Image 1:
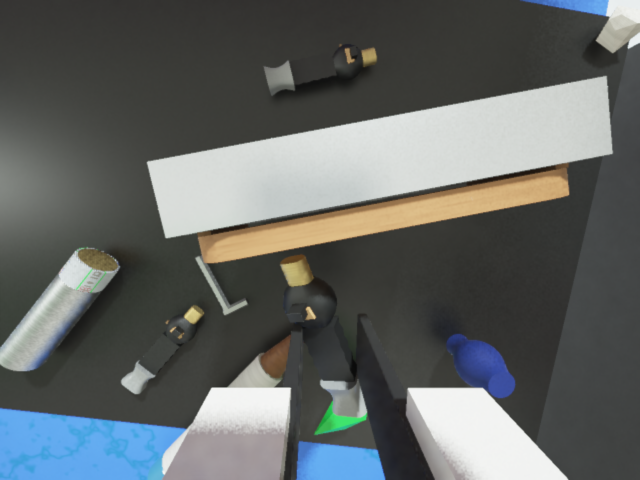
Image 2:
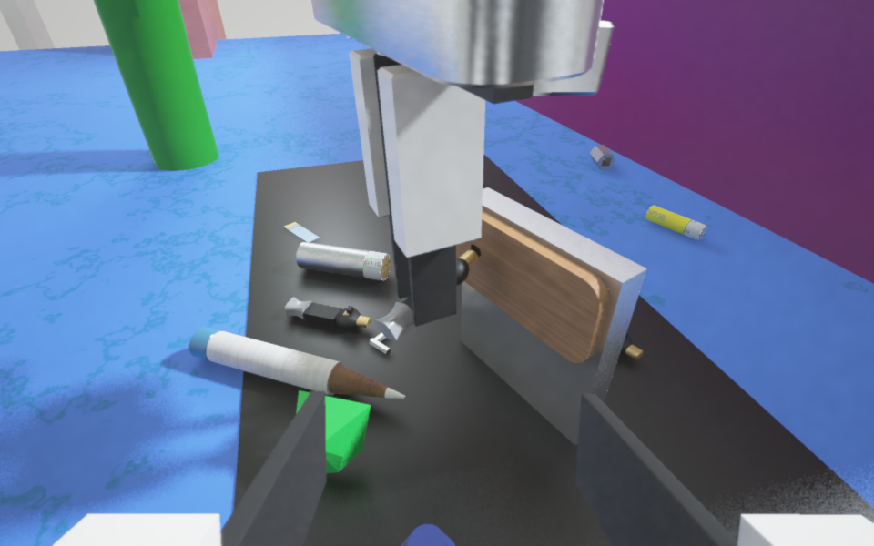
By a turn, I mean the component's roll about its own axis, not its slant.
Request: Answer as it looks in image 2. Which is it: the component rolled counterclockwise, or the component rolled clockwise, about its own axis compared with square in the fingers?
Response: counterclockwise
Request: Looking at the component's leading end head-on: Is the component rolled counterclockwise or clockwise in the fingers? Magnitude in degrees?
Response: clockwise, 21 degrees
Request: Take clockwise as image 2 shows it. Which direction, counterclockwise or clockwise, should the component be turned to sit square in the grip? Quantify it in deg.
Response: clockwise, 21 degrees
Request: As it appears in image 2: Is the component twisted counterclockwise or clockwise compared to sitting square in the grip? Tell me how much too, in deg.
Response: counterclockwise, 21 degrees
